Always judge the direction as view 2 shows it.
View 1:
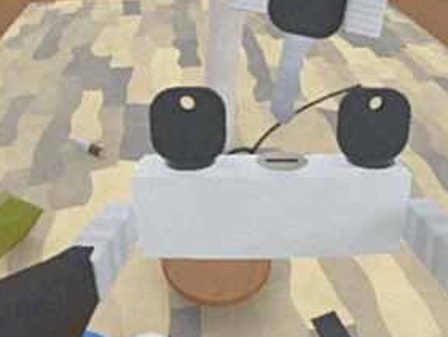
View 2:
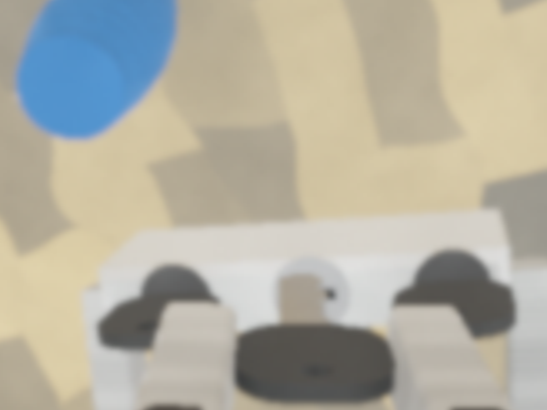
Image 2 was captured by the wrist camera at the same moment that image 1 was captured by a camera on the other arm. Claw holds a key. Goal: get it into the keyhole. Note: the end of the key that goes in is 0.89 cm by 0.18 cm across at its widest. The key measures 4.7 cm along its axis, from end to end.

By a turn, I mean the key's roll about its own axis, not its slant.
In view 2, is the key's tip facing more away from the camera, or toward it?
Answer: Away
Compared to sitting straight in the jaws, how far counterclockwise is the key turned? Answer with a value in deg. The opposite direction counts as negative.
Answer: 0.0
